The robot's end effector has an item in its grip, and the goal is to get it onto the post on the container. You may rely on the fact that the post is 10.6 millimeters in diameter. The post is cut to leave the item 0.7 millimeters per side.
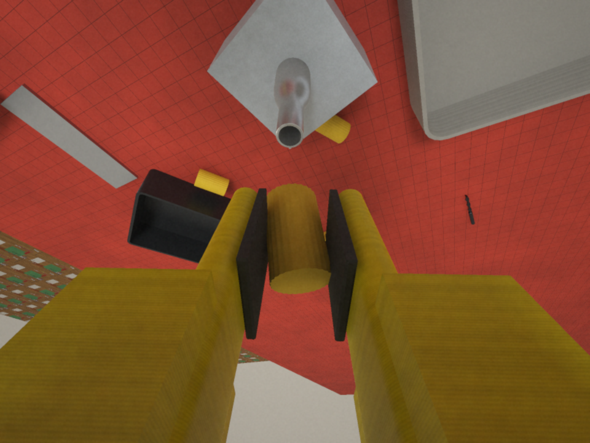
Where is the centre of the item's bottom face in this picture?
x=290, y=201
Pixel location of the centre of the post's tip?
x=289, y=136
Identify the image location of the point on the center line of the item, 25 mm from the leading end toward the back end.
x=300, y=275
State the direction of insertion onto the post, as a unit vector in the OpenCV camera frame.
[0.02, -0.77, 0.64]
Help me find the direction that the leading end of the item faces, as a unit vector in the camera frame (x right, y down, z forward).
[-0.12, -0.81, 0.57]
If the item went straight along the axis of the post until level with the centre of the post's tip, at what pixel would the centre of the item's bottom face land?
x=292, y=144
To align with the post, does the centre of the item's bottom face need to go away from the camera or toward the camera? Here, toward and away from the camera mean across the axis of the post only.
Toward
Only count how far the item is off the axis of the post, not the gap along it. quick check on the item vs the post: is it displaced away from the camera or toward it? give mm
away from the camera, 3 mm
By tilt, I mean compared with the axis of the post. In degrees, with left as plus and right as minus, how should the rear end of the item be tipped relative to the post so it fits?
+8°
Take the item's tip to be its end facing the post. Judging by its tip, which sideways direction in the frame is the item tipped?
Left
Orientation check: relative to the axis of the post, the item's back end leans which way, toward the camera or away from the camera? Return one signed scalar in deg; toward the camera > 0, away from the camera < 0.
-4
